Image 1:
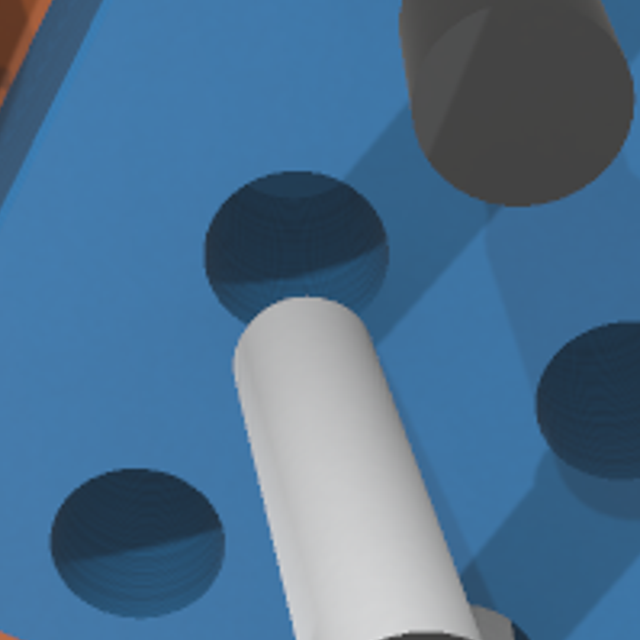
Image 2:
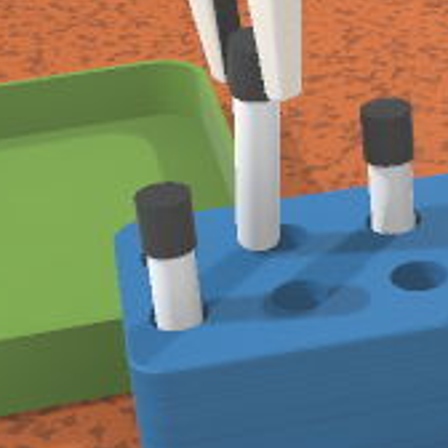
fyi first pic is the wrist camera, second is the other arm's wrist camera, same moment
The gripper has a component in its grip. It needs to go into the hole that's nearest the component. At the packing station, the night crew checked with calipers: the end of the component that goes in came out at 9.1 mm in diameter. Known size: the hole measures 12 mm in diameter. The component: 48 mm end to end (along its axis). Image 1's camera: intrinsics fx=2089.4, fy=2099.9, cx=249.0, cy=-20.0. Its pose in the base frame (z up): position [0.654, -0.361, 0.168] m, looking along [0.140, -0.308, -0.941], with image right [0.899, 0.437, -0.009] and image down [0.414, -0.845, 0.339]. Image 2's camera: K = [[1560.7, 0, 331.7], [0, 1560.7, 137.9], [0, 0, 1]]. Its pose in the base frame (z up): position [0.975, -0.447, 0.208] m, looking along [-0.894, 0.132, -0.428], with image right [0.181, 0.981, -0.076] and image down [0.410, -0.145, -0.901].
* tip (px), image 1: (301, 353)
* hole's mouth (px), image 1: (296, 255)
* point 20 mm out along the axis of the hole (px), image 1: (300, 421)
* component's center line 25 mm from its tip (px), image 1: (370, 584)
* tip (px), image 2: (258, 239)
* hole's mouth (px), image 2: (281, 237)
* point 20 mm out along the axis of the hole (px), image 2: (273, 154)
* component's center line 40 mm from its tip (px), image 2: (256, 73)
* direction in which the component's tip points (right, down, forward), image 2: [-0.01, 0.85, 0.52]
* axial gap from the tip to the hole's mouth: 2.1 mm
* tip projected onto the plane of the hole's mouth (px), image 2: (259, 248)
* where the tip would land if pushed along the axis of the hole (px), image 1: (300, 337)
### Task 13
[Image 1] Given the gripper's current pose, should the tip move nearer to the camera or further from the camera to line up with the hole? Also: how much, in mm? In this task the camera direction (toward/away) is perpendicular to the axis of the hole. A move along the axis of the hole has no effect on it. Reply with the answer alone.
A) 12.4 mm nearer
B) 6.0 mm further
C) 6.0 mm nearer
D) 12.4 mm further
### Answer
C
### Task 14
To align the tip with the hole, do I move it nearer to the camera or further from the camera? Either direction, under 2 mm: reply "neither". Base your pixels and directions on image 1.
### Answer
nearer
